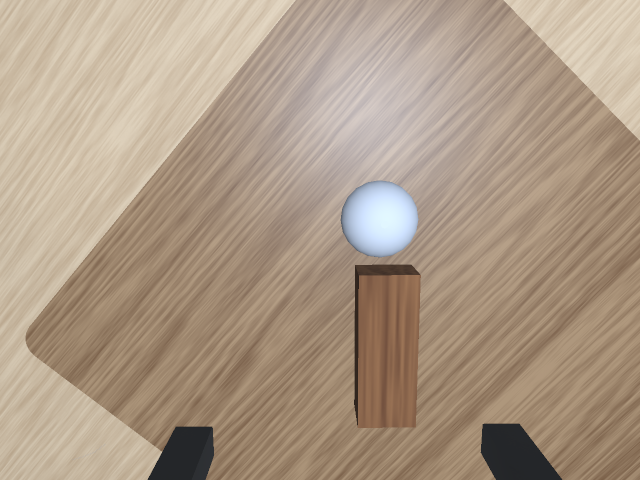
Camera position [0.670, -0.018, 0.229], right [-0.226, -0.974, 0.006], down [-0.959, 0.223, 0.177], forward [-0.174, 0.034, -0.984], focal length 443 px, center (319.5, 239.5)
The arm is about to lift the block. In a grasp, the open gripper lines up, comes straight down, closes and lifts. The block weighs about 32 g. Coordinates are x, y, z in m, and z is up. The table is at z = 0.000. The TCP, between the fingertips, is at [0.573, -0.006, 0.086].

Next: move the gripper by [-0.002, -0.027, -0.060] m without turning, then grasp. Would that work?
No.

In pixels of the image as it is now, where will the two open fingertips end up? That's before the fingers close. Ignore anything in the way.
[296, 354] and [490, 352]

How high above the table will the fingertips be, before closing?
0.026 m

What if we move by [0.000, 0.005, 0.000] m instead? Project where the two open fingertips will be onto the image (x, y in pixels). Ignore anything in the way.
[201, 441] and [467, 438]

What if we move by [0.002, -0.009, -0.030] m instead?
[249, 385] and [474, 383]
